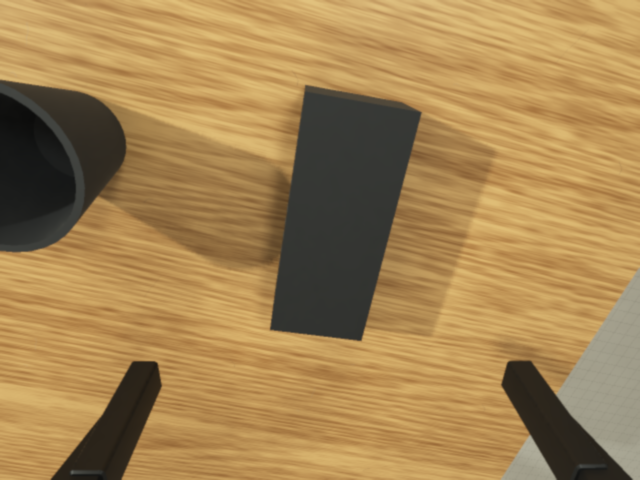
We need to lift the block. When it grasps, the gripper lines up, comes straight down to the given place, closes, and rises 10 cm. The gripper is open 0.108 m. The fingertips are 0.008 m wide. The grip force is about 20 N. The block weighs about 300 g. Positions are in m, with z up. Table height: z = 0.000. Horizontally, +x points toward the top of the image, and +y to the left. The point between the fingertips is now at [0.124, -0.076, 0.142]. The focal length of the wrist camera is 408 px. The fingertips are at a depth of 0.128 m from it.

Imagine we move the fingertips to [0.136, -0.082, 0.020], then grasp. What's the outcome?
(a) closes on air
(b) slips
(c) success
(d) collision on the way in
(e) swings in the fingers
c

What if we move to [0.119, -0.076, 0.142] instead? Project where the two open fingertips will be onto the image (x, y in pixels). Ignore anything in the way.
[163, 386] and [500, 384]

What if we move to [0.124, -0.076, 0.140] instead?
[162, 369] and [500, 368]
